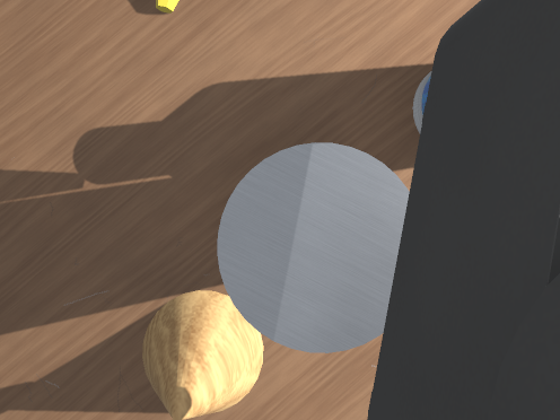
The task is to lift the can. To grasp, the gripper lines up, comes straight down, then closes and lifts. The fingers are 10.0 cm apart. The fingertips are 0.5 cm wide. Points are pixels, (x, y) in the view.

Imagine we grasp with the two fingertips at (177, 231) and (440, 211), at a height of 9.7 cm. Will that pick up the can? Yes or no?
Yes
